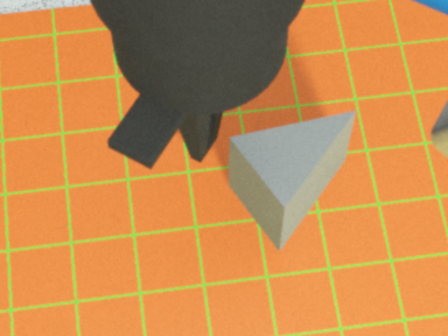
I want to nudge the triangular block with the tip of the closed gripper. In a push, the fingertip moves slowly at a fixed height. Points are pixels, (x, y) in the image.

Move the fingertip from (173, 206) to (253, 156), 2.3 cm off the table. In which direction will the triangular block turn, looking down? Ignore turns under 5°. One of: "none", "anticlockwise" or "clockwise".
clockwise
